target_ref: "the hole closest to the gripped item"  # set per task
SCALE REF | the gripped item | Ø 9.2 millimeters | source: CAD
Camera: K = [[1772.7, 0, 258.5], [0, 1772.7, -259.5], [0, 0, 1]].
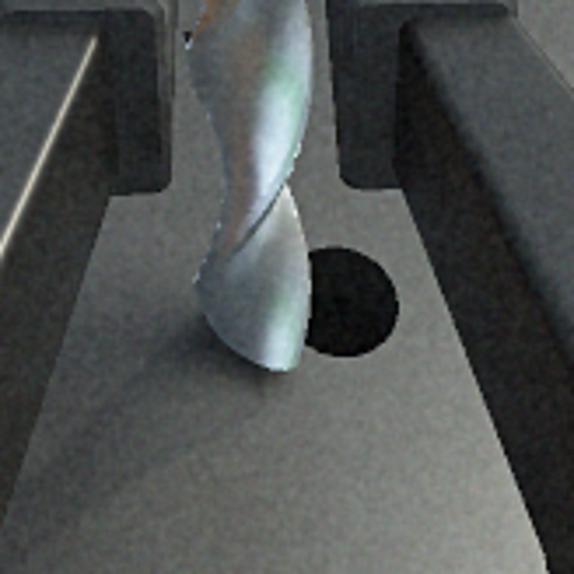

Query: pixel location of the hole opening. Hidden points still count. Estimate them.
[339, 301]

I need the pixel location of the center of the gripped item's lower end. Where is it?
[252, 335]

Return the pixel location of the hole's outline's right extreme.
[397, 317]

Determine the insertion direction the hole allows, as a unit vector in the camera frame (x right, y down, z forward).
[-0.11, 0.71, 0.70]

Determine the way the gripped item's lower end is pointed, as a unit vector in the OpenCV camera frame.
[0.01, 0.85, 0.52]

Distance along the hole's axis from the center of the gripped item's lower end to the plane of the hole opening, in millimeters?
1.2 mm

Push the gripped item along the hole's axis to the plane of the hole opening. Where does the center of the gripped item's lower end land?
[250, 342]

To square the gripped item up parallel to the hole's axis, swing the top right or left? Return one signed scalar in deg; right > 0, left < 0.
9

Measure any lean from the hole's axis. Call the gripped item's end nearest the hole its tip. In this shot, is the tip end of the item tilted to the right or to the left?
It's tilted to the right.

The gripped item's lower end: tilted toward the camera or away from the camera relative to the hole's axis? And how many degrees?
toward, 11 degrees

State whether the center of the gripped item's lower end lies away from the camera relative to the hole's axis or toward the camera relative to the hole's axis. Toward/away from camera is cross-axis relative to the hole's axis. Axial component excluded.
toward
